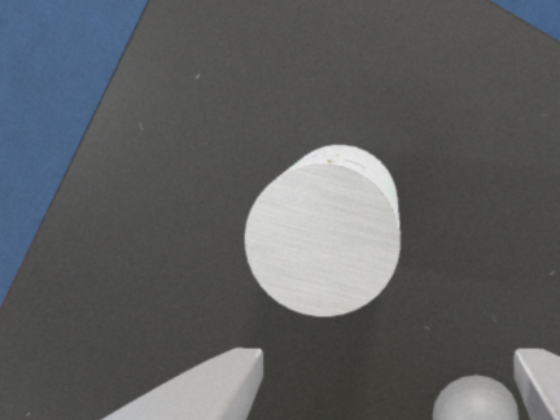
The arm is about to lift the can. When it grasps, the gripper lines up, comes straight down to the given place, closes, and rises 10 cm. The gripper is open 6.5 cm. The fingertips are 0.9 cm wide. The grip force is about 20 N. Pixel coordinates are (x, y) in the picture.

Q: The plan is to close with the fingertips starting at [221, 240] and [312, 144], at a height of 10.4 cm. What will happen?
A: It slips out as the fingers close.
